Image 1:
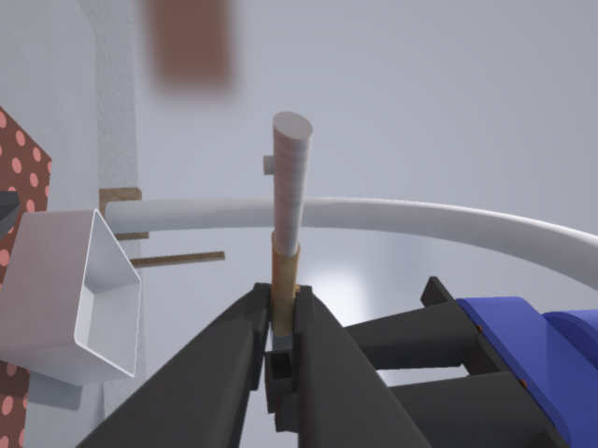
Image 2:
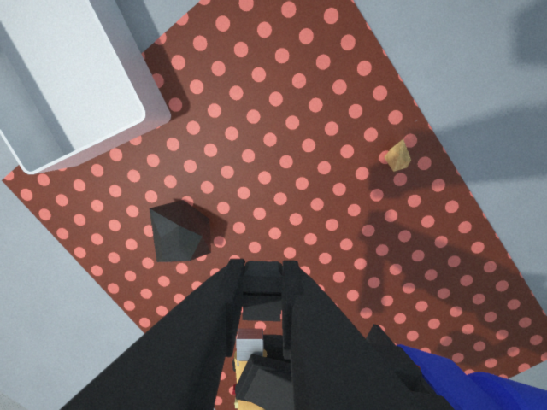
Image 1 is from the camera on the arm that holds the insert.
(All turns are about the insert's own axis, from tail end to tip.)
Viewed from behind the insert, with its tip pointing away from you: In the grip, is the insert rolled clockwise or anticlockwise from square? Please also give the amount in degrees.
Anticlockwise, 11 degrees
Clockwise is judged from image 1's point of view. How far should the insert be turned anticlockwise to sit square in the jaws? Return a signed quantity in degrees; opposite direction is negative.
-11
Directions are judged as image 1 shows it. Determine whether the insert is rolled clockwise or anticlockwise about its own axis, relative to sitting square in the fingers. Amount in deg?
Anticlockwise, 11 degrees
